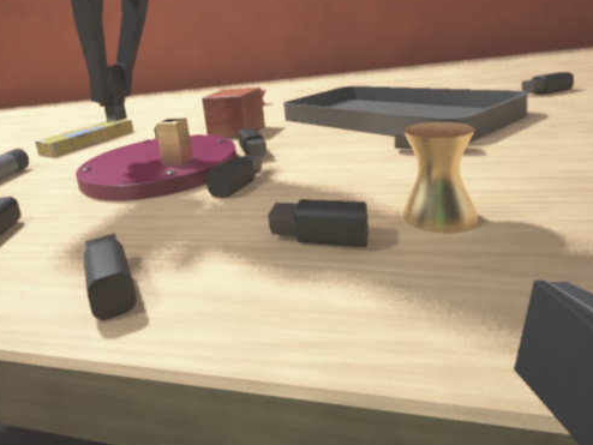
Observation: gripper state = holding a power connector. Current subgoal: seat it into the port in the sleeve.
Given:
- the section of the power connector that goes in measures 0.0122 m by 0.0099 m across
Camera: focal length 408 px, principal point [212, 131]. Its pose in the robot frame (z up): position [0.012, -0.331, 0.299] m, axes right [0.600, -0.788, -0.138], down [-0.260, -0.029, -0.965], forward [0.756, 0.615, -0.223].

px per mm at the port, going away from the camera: 0.3
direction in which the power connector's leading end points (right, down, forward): [0.15, 0.97, 0.20]
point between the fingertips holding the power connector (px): [111, 98]
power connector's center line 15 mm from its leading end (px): [111, 99]
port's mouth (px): [171, 120]
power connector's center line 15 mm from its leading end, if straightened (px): [112, 99]
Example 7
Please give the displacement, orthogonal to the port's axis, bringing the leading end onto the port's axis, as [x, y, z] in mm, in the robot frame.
[9.1, -43.8, 0.0]
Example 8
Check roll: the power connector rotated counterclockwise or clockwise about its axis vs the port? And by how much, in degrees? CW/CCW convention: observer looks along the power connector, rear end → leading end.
Hard to tell from this view: probably between 22° clockwise and 10° counterclockwise. A closer look or another angle would help.
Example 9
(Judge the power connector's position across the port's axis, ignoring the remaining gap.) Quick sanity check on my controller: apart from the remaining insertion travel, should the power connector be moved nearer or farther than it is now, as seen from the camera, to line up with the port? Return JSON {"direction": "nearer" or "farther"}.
{"direction": "nearer"}
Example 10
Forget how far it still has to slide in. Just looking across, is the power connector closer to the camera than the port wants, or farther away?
farther away
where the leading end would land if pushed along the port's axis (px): [116, 122]
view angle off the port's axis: 80°
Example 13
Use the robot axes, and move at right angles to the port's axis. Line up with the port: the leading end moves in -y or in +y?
-y
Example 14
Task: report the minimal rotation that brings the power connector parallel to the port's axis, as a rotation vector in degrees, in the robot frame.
[2, -1, 0]
